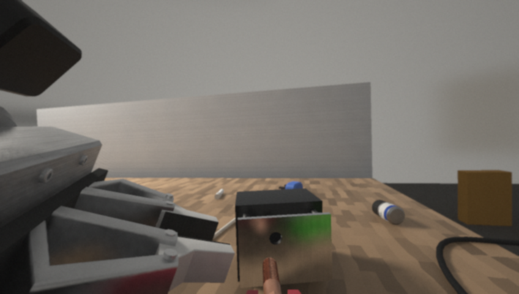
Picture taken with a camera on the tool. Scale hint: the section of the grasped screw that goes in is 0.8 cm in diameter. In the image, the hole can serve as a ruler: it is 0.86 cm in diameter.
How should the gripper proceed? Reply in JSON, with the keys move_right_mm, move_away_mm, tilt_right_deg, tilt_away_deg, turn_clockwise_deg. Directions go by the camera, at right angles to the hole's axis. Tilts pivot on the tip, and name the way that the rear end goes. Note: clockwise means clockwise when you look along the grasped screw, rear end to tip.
{"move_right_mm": 7.6, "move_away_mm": -0.4, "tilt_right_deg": 3, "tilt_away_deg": 3, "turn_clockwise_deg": 0}
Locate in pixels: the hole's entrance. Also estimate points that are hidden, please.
(275, 238)
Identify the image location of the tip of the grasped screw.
(269, 264)
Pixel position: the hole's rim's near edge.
(274, 232)
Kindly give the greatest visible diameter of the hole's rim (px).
13 px
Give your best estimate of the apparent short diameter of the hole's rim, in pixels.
12 px
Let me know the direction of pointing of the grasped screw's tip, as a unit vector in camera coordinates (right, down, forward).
[-0.01, 0.00, 1.00]
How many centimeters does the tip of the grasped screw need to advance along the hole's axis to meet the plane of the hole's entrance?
2.53 cm
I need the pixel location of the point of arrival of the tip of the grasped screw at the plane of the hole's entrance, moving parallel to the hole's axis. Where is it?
(264, 242)
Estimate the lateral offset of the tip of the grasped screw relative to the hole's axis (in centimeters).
0.76 cm
